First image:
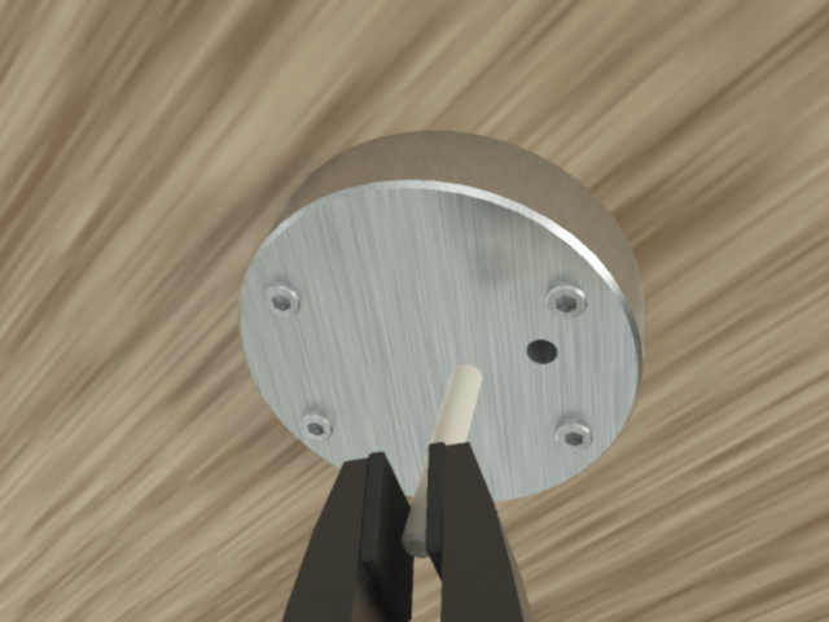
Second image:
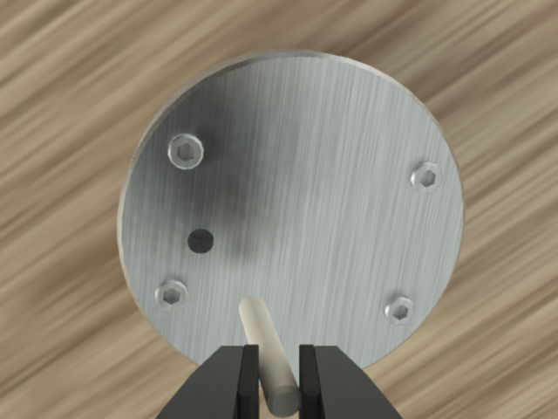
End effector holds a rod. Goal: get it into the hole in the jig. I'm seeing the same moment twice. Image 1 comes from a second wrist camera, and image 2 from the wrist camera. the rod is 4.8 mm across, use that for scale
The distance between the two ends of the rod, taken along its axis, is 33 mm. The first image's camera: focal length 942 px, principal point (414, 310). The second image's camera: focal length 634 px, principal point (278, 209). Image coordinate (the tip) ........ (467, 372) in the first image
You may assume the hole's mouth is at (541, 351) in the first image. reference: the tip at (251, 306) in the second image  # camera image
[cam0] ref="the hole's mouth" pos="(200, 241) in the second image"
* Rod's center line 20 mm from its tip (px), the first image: (439, 472)
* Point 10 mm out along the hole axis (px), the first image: (535, 391)
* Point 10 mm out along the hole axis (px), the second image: (201, 259)
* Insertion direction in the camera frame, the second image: [-0.14, -0.28, 0.95]
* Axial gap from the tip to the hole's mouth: 13.8 mm
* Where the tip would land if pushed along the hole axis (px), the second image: (245, 277)
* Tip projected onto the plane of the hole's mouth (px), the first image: (480, 318)
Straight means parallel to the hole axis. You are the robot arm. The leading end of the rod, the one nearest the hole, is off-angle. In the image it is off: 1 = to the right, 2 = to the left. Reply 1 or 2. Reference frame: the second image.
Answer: 2
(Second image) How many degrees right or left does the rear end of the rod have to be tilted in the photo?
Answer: 3° left.
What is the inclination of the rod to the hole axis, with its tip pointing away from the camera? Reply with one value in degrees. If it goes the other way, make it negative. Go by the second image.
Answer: 2
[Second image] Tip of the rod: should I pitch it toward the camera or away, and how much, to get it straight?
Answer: Toward, 2°
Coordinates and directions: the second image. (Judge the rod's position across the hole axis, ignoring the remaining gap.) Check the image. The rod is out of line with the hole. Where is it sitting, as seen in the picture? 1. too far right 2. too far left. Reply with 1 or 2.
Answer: 1
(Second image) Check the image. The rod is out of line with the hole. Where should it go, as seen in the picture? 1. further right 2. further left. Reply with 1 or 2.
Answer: 2
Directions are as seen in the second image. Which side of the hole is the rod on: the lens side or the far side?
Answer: the far side
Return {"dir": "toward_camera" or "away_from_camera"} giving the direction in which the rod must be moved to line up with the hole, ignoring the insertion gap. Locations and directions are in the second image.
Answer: {"dir": "toward_camera"}
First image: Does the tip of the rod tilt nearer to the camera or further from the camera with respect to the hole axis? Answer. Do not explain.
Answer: Nearer
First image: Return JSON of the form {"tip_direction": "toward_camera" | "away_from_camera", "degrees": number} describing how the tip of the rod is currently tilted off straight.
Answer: {"tip_direction": "toward_camera", "degrees": 3}
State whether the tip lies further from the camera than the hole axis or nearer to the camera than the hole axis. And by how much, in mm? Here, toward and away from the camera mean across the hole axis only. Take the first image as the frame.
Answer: 4.3 mm nearer
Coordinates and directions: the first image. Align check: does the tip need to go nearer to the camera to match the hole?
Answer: No
